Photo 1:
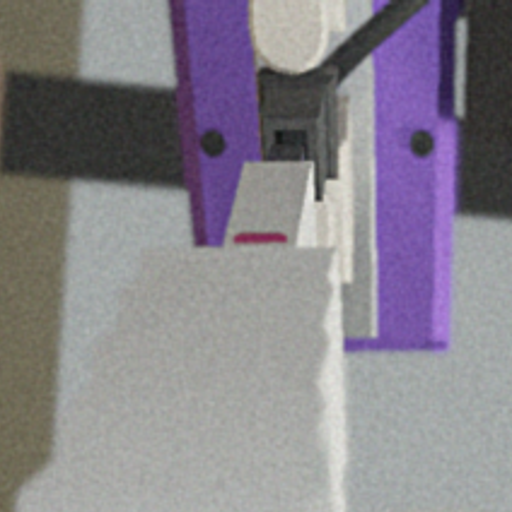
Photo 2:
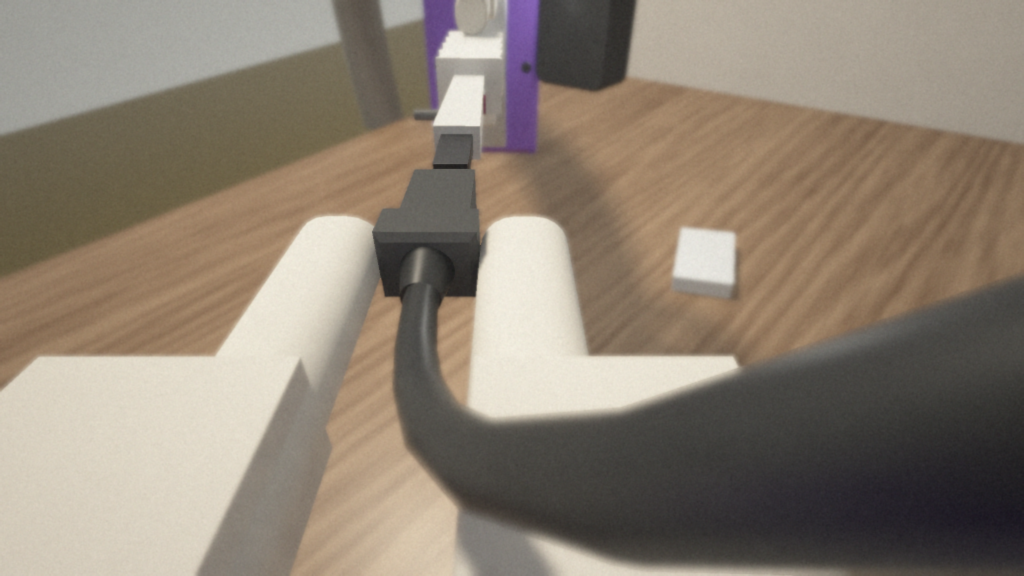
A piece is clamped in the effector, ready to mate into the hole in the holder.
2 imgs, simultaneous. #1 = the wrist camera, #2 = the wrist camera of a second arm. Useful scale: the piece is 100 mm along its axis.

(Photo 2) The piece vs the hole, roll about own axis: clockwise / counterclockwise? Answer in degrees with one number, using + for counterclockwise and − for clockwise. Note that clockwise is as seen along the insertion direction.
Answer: 0

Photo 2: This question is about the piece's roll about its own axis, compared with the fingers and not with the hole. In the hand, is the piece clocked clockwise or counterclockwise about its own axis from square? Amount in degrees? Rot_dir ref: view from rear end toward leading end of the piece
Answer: 0°

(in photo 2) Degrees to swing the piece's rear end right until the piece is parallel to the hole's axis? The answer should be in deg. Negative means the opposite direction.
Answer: 0

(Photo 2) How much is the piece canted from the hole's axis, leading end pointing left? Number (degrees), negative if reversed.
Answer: 0
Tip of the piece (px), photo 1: (289, 172)
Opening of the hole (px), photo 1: (291, 159)
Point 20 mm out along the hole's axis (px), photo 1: (281, 205)
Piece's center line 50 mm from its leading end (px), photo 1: (256, 327)
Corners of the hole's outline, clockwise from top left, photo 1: (273, 130), (307, 130), (309, 188), (277, 189)
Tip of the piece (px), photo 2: (450, 173)
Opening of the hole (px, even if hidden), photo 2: (446, 188)
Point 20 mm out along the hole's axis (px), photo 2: (456, 145)
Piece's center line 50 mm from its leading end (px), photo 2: (468, 94)
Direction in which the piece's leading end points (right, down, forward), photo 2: [0.01, 0.60, -0.80]
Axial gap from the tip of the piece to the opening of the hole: 0.62 cm
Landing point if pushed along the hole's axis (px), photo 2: (447, 188)
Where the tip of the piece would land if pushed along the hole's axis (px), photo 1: (291, 159)
